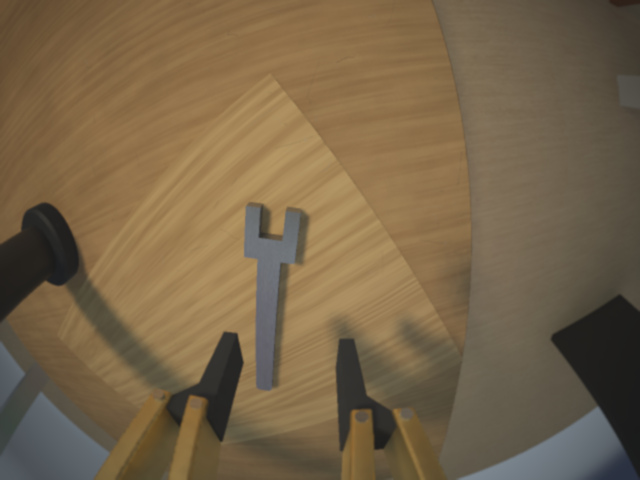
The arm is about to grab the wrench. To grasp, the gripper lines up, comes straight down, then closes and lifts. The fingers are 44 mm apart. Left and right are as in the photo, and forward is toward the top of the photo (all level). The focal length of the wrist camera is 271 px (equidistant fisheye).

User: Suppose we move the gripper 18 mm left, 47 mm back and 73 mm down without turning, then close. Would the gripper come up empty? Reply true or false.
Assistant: true
